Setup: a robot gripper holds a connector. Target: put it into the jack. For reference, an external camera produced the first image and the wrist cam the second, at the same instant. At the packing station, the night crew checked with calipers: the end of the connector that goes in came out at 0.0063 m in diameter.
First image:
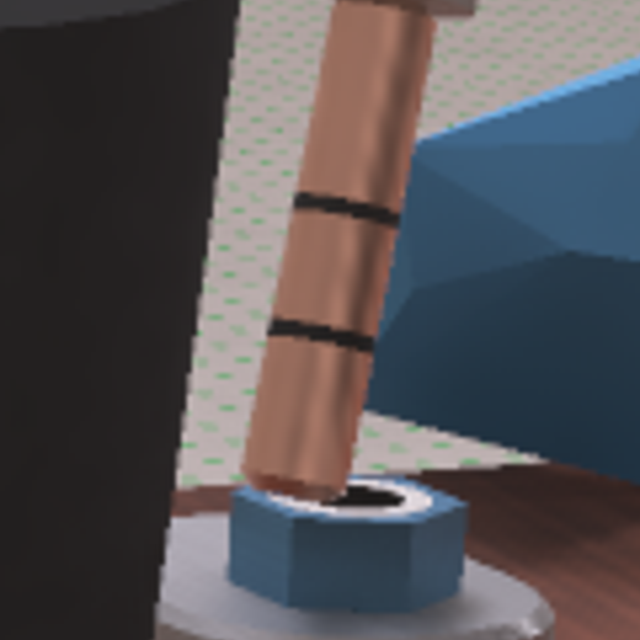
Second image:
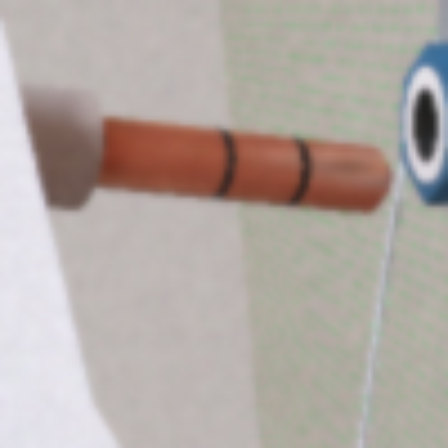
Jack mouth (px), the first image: (349,497)
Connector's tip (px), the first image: (290,497)
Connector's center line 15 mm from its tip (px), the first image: (339,246)
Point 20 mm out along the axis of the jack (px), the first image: (369,169)
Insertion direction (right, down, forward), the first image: [-0.06, 0.99, 0.12]
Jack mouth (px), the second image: (425,125)
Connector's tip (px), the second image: (377,181)
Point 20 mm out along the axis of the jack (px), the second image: (199,132)
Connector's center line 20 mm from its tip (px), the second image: (183,160)
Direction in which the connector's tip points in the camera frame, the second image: [0.94, 0.08, 0.33]
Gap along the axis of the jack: 1.8 mm
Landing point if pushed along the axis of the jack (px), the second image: (395,180)
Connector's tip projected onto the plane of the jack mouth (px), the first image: (288,527)
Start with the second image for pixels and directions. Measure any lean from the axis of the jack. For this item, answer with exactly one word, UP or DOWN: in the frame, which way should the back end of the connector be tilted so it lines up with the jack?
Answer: DOWN
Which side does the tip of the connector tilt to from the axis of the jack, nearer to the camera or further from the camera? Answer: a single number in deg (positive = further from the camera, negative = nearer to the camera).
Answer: 15
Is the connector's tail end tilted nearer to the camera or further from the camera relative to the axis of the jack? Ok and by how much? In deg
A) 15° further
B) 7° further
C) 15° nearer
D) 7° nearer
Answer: C
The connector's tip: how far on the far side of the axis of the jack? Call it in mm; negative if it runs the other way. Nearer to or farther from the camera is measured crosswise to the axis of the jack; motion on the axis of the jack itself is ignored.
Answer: 8.2
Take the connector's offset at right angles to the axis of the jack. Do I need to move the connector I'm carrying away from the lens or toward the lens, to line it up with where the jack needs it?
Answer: I need to move it toward the lens.
